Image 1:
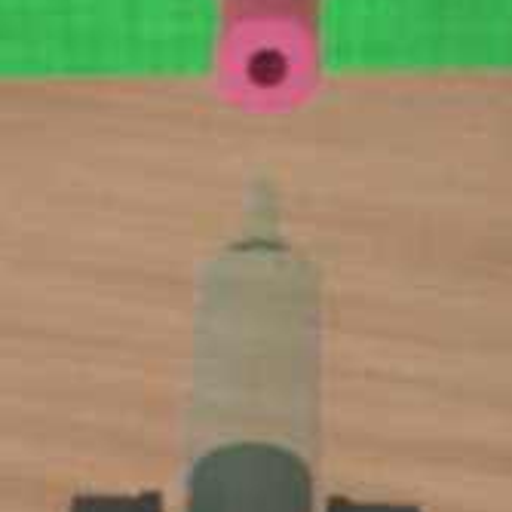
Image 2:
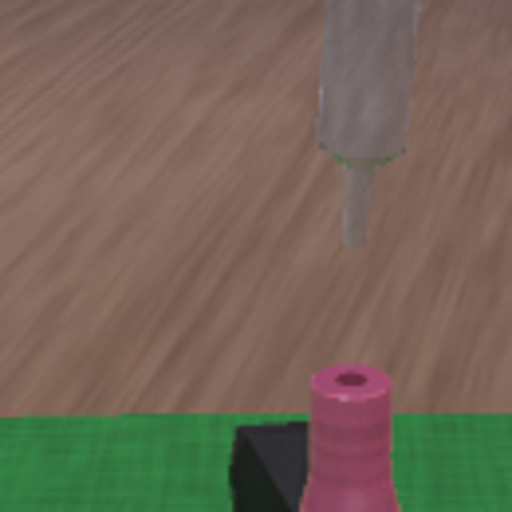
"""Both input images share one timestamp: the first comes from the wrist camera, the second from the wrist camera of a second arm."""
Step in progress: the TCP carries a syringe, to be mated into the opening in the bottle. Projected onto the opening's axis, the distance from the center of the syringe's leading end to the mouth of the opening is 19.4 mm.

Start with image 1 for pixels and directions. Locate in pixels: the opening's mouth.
(267, 68)
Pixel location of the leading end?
(262, 188)
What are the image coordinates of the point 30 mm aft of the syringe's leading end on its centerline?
(252, 429)
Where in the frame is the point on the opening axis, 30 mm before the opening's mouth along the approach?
(259, 260)
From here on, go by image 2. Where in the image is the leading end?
(354, 243)
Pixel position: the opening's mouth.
(351, 379)
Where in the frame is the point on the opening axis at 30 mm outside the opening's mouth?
(353, 164)
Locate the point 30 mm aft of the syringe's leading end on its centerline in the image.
(371, 17)
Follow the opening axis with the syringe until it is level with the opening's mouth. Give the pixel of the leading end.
(352, 379)
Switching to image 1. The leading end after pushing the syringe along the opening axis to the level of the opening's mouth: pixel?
(267, 70)
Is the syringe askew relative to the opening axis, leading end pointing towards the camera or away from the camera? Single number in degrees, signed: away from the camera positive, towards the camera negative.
-3
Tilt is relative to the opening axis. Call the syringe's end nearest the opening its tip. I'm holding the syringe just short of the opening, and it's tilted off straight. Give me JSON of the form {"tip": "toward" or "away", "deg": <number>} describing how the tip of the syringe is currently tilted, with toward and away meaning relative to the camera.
{"tip": "toward", "deg": 3}
